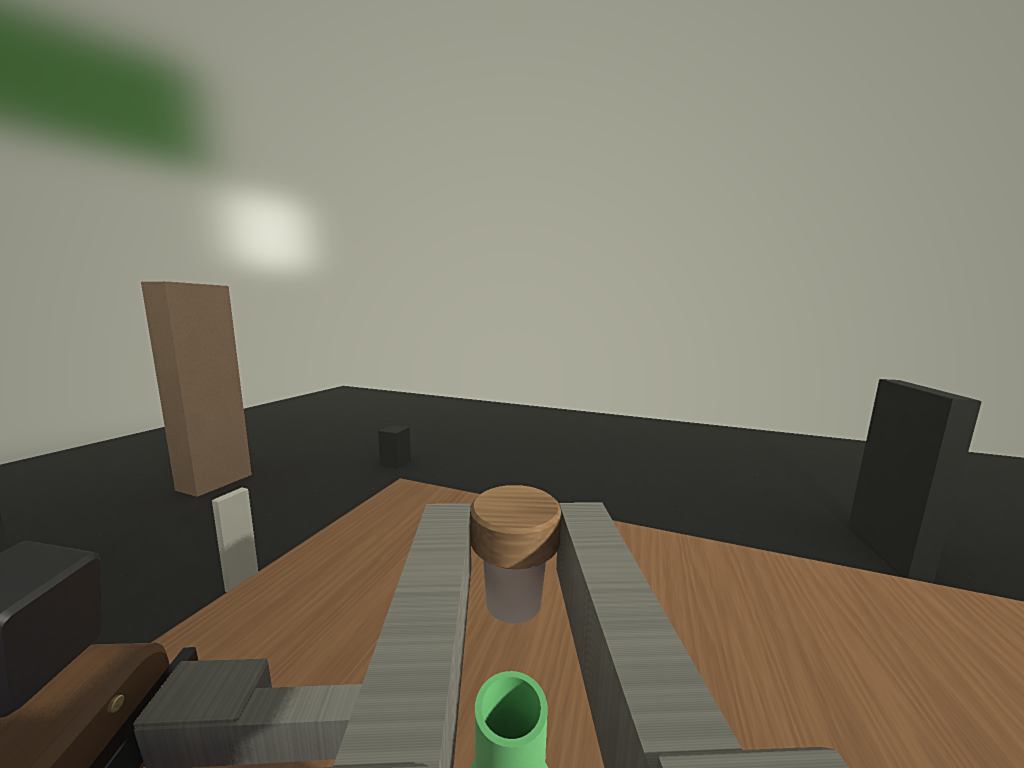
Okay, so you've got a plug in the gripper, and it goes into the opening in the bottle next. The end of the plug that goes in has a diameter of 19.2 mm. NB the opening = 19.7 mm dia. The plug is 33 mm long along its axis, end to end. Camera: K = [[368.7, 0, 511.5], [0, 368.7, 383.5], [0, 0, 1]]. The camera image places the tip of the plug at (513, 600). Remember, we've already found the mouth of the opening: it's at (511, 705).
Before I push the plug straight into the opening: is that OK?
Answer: Yes. It's lined up and straight, so guide it straight in.
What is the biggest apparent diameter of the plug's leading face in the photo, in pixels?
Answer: 55 px
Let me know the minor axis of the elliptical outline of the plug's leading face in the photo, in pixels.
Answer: 42 px
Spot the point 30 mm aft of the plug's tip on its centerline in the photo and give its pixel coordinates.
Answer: (515, 513)
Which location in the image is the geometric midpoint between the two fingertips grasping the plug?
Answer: (514, 533)
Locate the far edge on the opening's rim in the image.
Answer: (511, 677)
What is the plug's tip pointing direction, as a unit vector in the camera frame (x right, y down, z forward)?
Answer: [-0.02, 0.98, 0.19]
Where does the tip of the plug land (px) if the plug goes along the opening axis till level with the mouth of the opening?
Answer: (511, 705)
